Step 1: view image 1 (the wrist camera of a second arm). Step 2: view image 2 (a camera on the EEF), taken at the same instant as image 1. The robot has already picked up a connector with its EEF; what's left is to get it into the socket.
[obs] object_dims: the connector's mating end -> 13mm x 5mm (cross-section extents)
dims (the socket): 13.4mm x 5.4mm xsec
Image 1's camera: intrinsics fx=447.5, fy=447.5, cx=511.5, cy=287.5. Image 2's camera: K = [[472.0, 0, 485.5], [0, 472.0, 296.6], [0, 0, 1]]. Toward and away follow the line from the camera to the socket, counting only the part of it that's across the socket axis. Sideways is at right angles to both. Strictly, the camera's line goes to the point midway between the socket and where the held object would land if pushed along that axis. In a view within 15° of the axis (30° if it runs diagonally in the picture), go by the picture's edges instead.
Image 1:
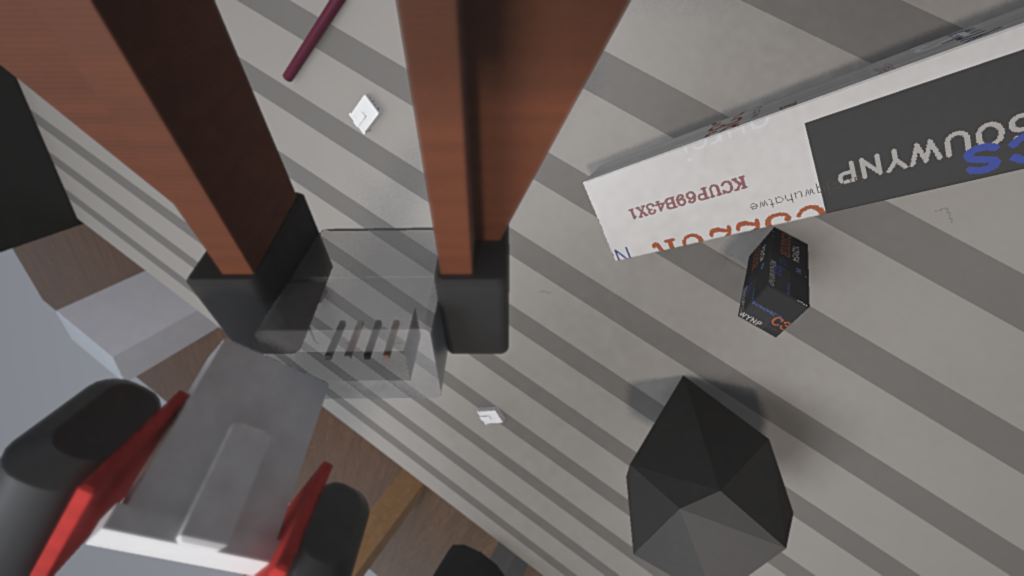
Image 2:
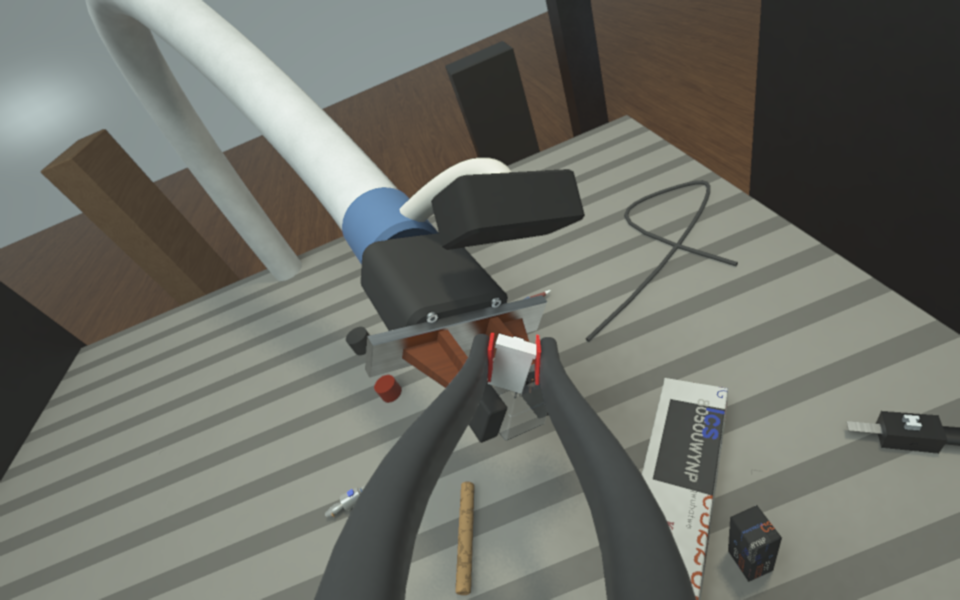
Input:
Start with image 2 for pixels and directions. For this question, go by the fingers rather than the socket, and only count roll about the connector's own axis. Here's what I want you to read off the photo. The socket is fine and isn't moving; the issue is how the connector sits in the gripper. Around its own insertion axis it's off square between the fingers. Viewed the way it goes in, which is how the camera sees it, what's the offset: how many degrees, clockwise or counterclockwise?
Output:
8 degrees clockwise

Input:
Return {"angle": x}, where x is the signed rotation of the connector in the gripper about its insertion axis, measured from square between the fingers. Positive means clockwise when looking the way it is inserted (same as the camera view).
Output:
{"angle": 8}

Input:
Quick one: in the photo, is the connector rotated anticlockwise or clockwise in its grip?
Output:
It's rotated clockwise in its grip.

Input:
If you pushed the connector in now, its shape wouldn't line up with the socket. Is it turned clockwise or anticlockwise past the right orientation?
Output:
It's turned clockwise past it.

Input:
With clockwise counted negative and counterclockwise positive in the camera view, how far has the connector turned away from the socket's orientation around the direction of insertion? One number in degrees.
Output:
-46°

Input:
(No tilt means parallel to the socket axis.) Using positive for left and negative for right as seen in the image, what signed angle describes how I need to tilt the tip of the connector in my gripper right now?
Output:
-4°

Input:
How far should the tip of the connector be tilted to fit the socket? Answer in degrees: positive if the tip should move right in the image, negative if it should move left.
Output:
+4°

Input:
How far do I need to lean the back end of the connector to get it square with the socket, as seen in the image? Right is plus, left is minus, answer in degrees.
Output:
-4°

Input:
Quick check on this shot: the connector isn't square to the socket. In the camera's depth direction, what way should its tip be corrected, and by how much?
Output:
Toward the camera, 4°

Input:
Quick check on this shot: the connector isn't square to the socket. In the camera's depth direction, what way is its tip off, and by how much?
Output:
Away from the camera, 4°

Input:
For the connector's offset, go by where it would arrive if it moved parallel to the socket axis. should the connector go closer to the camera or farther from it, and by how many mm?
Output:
farther from the camera, 7 mm

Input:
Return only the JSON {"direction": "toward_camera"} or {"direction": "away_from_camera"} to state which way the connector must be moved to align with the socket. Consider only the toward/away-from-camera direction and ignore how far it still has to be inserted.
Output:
{"direction": "away_from_camera"}

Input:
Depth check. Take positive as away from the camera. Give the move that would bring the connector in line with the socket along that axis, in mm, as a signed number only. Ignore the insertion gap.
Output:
+7

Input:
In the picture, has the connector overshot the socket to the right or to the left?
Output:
It has overshot to the left.
